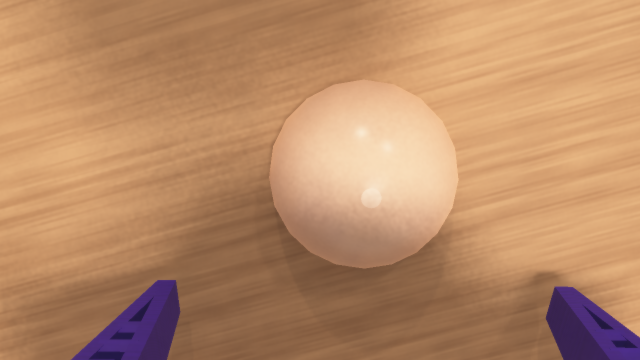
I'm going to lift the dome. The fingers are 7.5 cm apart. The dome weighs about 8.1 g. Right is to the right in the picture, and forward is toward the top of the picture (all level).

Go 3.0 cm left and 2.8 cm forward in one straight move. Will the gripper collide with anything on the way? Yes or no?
Yes
